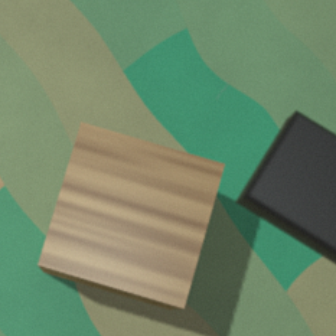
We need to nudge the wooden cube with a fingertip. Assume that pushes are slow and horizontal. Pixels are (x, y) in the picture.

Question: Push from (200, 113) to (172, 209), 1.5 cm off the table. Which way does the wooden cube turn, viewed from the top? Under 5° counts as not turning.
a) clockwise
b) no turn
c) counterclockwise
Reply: a
